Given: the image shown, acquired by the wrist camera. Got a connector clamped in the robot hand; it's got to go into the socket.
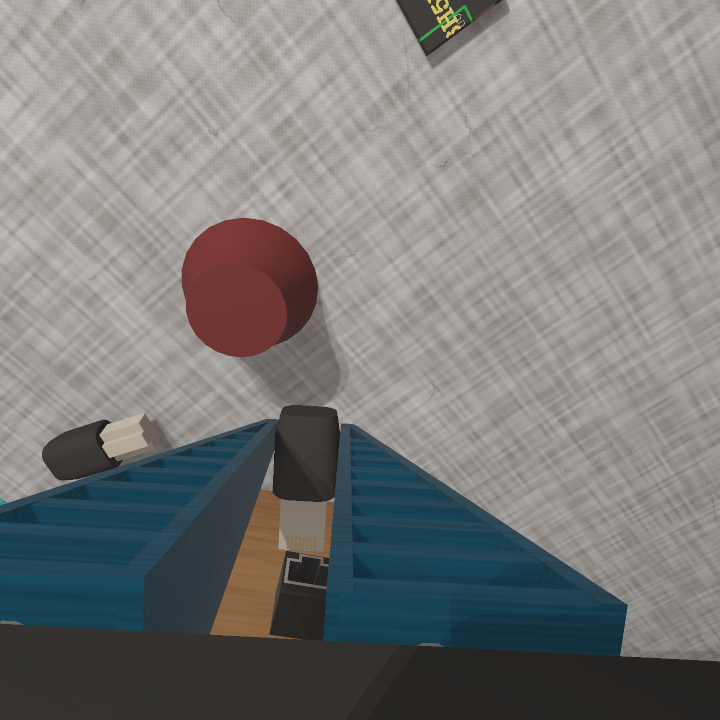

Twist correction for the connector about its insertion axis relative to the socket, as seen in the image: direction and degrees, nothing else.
counterclockwise 3°

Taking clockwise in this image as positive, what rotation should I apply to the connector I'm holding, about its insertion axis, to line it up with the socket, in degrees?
-3°

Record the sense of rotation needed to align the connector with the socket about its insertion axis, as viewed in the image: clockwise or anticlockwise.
anticlockwise

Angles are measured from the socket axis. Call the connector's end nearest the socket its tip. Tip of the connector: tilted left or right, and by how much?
Right by 11°

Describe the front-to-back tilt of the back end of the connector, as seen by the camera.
Leaning away from the camera

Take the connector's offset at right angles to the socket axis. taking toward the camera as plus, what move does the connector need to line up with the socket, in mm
-1.0 mm

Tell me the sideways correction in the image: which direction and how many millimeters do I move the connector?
Right, 4.1 mm

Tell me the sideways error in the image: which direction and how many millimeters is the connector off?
Left, 4.1 mm

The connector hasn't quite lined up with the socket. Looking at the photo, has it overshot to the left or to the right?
It has overshot to the left.
